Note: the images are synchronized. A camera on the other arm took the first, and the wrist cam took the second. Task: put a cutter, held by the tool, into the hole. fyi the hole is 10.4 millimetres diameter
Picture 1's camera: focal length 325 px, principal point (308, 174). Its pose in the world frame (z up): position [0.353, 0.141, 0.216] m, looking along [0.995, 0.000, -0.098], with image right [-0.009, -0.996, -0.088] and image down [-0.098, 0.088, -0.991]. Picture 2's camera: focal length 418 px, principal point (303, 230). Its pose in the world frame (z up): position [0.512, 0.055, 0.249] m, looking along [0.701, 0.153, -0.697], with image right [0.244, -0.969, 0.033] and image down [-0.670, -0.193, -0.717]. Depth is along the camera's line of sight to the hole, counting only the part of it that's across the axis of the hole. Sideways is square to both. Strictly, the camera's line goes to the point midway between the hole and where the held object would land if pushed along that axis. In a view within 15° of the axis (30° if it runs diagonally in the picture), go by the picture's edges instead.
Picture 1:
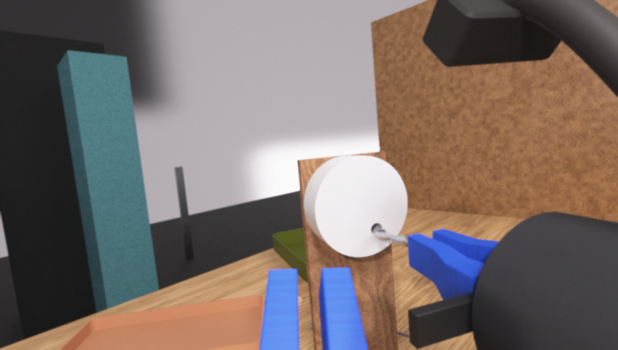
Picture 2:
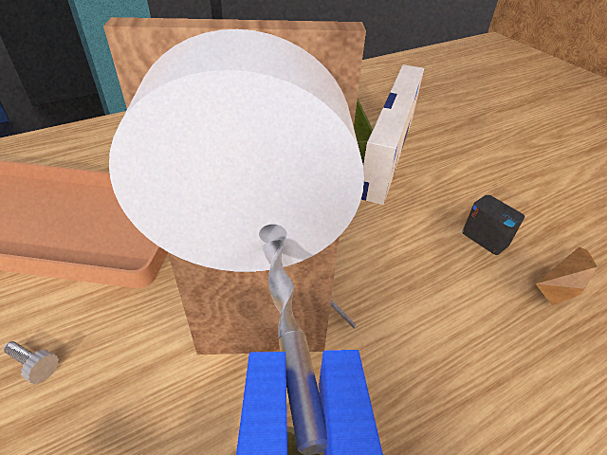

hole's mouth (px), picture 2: (272, 234)
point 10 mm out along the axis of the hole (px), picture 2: (272, 254)
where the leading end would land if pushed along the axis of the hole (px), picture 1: (376, 231)
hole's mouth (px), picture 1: (376, 229)
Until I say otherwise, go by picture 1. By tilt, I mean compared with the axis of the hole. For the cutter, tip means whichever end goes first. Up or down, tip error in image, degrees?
Down 5°
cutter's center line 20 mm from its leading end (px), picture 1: (395, 238)
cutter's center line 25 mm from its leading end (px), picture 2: (283, 298)
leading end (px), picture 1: (378, 232)
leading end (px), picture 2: (272, 244)
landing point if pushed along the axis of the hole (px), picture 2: (272, 238)
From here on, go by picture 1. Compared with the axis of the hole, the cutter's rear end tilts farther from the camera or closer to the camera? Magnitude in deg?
7° farther
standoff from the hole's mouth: 3 mm
